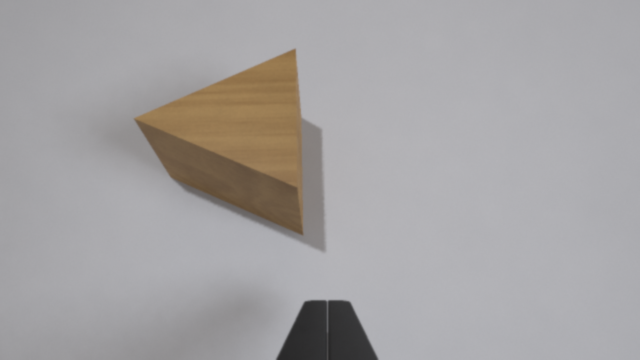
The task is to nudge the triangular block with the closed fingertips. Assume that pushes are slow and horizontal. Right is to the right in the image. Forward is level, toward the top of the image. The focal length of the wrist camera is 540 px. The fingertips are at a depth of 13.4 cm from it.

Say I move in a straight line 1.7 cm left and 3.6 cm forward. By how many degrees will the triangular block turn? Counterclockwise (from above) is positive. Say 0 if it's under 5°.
16

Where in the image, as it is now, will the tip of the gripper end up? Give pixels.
(265, 178)
